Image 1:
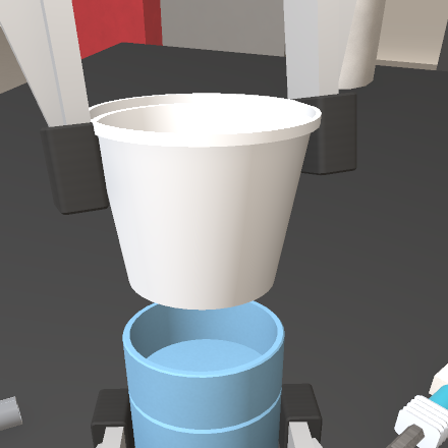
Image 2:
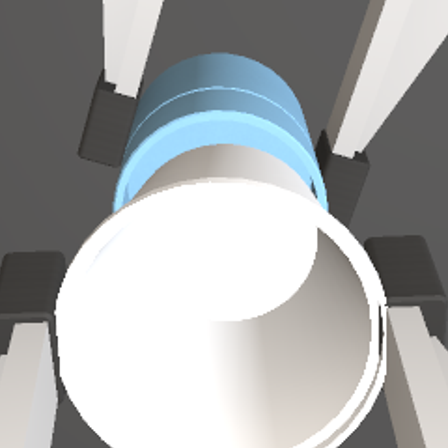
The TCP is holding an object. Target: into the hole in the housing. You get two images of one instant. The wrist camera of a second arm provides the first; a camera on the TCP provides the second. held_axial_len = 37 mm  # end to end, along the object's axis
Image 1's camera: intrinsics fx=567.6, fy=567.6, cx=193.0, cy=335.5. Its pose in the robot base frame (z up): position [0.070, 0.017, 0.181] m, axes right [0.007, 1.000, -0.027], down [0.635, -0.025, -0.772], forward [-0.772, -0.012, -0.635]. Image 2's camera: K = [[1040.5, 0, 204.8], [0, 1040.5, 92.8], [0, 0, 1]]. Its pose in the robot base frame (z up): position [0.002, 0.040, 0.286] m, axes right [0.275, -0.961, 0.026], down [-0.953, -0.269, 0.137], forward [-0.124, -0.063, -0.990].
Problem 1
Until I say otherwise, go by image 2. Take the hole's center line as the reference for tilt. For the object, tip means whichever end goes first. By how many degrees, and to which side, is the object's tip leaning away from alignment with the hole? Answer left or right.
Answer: 2 degrees, right

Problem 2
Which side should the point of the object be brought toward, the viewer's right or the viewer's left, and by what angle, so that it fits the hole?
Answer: The viewer's left, 2°

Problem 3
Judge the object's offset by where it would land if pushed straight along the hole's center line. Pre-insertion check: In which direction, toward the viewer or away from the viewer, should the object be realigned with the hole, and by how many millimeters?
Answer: Away from the viewer, 2.5 mm

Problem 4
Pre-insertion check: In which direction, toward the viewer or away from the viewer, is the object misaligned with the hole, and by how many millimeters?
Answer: Toward the viewer, 2.5 mm
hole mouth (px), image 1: x=203, y=329
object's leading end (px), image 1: x=201, y=275
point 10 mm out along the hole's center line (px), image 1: x=202, y=294
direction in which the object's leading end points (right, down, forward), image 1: [0.01, 0.86, 0.51]
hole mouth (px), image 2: x=220, y=213
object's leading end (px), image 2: x=225, y=235
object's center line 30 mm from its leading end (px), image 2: x=222, y=316
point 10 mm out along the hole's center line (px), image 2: x=220, y=234
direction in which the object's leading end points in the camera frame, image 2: [0.03, -0.27, 0.96]
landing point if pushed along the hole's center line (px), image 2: x=224, y=201
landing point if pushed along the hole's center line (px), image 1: x=203, y=334
